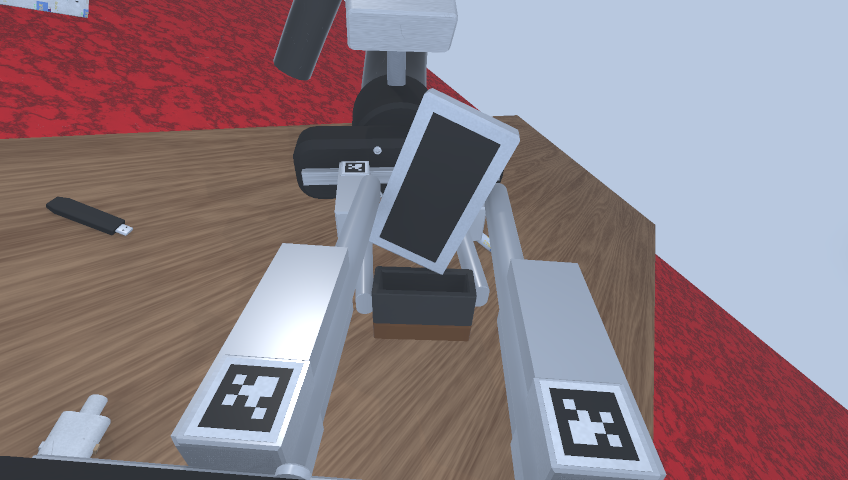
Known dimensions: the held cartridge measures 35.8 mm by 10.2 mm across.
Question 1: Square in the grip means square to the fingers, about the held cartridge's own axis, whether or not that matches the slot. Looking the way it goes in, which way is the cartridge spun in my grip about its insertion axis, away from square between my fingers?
Clockwise

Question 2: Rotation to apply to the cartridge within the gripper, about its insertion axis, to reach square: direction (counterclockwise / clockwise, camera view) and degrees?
counterclockwise, 8°

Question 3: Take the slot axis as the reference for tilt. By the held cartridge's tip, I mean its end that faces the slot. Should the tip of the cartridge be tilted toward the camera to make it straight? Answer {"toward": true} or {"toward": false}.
{"toward": false}

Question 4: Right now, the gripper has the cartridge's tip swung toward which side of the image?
Left

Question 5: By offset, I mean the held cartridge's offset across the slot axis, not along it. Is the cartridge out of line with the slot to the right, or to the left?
left

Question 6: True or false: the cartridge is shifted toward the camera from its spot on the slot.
False

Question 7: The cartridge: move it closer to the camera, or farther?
Closer

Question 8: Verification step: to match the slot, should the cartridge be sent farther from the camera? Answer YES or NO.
NO

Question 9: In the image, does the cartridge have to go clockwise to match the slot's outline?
No.

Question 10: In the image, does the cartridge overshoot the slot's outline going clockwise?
Yes.
